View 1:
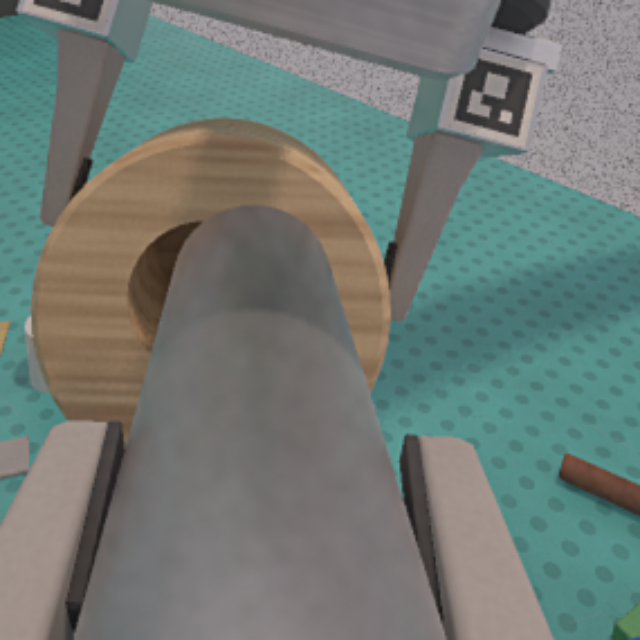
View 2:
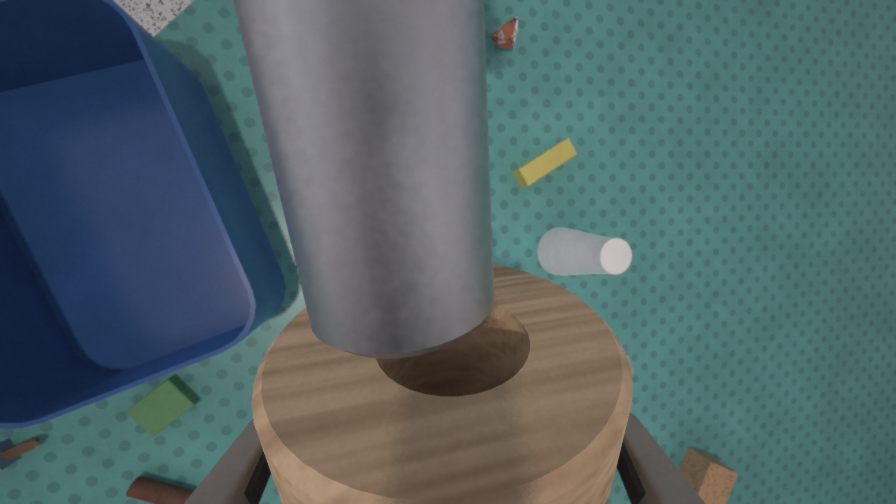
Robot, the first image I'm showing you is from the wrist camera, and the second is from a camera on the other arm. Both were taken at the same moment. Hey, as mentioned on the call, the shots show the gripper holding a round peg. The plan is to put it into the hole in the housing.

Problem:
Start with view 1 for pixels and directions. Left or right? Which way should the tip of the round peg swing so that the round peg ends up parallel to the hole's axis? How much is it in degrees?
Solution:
right, 2°

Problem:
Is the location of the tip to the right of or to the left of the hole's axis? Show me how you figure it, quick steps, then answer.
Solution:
Tip at (252, 277), hole at (205, 298)
Gap along the axis ≈ 10.5 mm
Pushed straight in, it lands at (253, 259)
Its miss has a component of 41.1 px right
Scale that way ≈ 6.0 px/mm
Offset = 41.1 / 6.0 = 6.8 mm
Final answer: right

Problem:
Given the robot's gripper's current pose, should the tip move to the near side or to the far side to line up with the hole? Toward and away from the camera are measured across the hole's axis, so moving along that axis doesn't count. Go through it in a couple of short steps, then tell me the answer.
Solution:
View 1: tip at (252, 277), hole at (205, 298)
View 2: tip at (406, 312), hole at (451, 336)
Let g be the gap along the axis, d the offset away from view 1's camera, and s the offset to the right in view 1
s ≈ 6.9 mm
In view 1 it looks -4.6 mm out along the axis: 0.31 g + 0.95 d - 0.08 s = -4.6
In view 2 it looks 3.3 mm out along the axis: 0.8 g + 0.6 d - 0.06 s = 3.3
Solving: g = 10.4 mm, d = -7.6 mm
Final answer: far side

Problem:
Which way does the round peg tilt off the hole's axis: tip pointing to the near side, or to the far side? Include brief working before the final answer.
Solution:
If it were straight, the round peg would be seen about 16° from end-on
It's seen about 21° from end-on
Its tail end leans 21 - 16 = 5° to the far side, so its tip points to the near side
Final answer: near side
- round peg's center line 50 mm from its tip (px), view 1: (256, 485)
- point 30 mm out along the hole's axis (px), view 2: (445, 154)
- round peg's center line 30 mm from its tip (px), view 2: (373, 64)
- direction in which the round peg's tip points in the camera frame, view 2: [0.08, 0.94, 0.32]
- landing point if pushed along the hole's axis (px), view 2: (411, 373)
